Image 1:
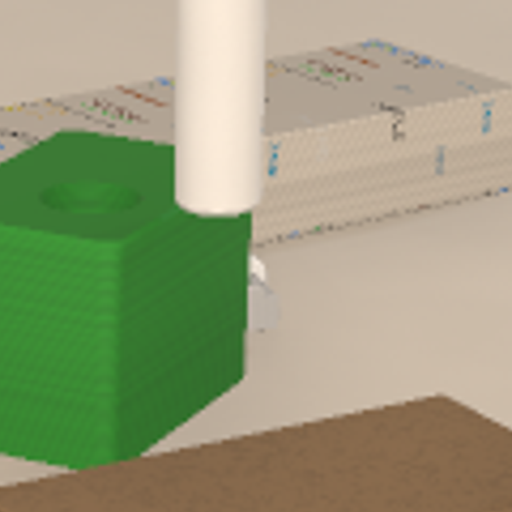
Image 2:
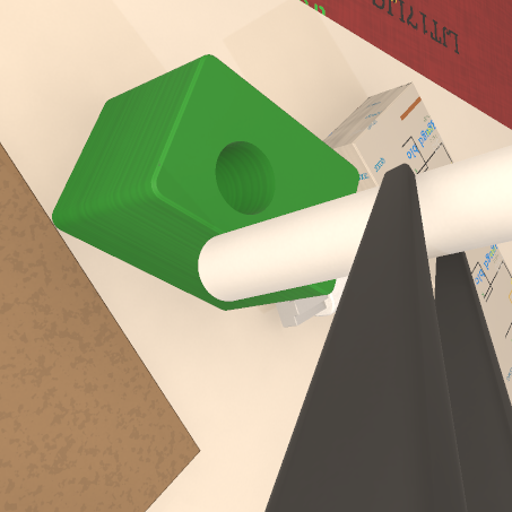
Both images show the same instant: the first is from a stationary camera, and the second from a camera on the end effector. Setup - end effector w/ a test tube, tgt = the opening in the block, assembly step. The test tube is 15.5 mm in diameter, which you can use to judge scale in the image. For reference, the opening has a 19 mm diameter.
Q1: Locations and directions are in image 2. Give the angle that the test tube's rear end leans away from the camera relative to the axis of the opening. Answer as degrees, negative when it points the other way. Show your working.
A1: Tip at (225, 268)
50 mm back along its center line: (384, 226)
If it were straight, that would be at (393, 233)
The difference has a component of 7.0 px closer to the camera
At about 3.22 px/mm, that's 7.0 / 3.22 = 2.2 mm
Its rear end leans asin(2.2 / 50) = 3° that way, so its tip points farther from the camera
Final answer: -3
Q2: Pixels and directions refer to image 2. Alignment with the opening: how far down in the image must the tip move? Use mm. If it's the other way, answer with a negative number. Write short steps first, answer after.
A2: Tip at (225, 268), opening at (246, 177)
Gap along the axis ≈ 2.9 mm
Pushed straight in, it lands at (216, 269)
Its miss has a component of 81.7 px down in the image
Scale that way ≈ 4.12 px/mm
Offset = 81.7 / 4.12 = 19.8 mm
Final answer: -19.8
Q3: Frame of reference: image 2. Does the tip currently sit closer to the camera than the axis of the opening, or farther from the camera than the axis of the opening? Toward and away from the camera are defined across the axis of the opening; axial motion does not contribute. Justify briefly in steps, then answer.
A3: Image 2: tip at (225, 268), opening at (246, 177)
Image 1: tip at (217, 202), opening at (90, 197)
Let g be the gap along the axis, d the offset away from image 2's camera, and s the offset downward in image 2
s ≈ 19.8 mm
In image 2 it looks -10.8 mm out along the axis: 0.68 g + 0.73 d - 0.06 s = -10.8
In image 1 it looks -0.5 mm out along the axis: 0.96 g + 0.28 d + 0.06 s = -0.5
Solving: g = 2.9 mm, d = -15.8 mm
Final answer: Closer
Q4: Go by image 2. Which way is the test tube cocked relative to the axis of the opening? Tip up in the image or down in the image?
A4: Down
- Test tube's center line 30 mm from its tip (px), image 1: (220, 33)
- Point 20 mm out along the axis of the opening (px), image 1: (92, 86)
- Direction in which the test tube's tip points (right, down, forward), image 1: [0.01, 0.82, 0.57]
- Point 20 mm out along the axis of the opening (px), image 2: (303, 160)
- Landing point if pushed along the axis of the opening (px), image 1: (217, 218)
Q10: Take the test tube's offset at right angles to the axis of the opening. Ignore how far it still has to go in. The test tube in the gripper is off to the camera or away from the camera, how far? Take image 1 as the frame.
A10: To the camera, 10.7 mm.
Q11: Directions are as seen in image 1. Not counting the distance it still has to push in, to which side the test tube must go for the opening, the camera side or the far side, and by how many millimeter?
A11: To the far side, 10.7 mm.
